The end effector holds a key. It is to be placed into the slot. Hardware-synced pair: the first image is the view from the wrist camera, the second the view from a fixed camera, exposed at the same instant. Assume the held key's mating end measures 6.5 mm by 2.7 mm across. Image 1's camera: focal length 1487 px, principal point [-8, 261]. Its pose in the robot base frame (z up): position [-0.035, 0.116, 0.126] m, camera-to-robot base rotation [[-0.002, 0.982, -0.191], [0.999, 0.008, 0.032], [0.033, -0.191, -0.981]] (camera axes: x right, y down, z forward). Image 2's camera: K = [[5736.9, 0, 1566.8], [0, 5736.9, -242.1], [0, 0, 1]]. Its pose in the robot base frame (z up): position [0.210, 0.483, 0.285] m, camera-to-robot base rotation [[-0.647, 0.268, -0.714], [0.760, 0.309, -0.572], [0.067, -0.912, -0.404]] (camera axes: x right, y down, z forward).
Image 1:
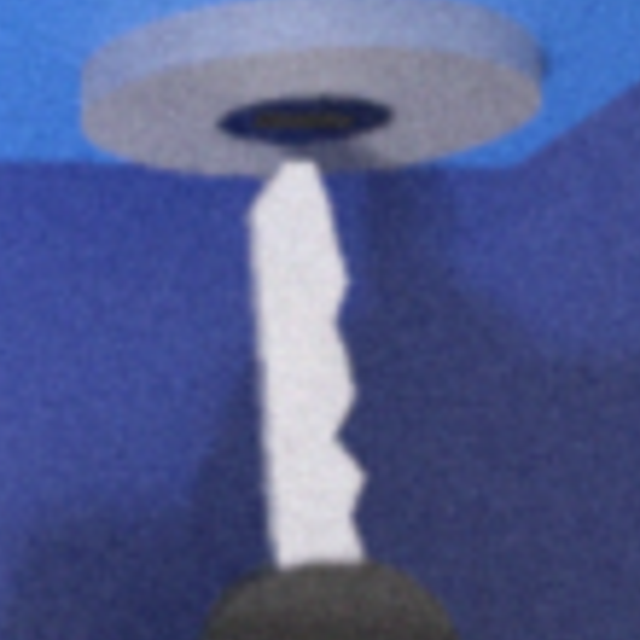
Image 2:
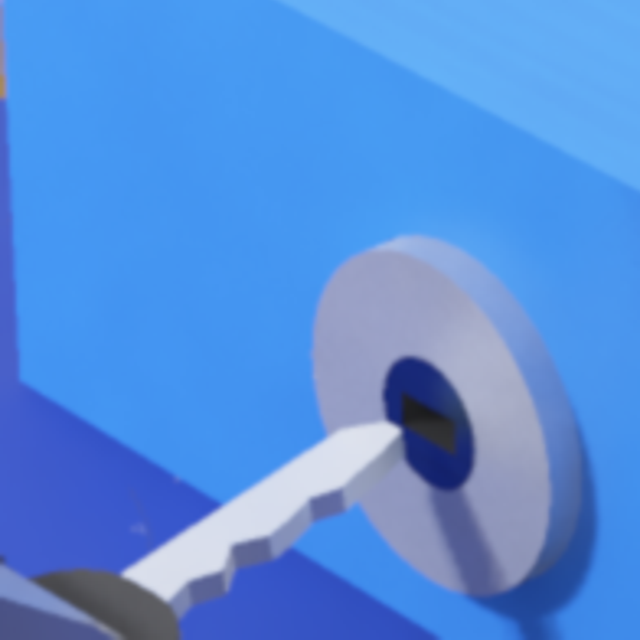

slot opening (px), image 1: [304, 120]
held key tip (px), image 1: [294, 165]
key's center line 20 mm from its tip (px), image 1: [312, 447]
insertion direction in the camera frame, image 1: [0.00, -0.98, 0.19]
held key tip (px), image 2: [394, 438]
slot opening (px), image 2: [429, 423]
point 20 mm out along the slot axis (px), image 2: [241, 506]
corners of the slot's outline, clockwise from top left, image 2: [402, 390], [455, 421], [456, 456], [402, 424]
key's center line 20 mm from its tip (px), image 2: [218, 556]
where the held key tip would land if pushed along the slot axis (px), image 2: [423, 426]
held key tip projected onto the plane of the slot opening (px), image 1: [292, 123]
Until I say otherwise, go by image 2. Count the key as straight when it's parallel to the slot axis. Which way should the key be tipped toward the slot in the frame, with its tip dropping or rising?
dropping
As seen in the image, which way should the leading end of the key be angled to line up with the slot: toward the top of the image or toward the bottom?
bottom
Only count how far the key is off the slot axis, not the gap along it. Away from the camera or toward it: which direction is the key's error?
Away from the camera.
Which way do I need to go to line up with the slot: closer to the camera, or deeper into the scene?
Closer to the camera.
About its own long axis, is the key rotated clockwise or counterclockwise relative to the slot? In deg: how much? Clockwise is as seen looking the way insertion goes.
0 degrees
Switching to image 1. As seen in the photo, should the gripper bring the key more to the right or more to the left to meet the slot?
It should bring it more to the right.
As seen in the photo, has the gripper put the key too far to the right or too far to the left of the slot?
It has put it too far to the left.
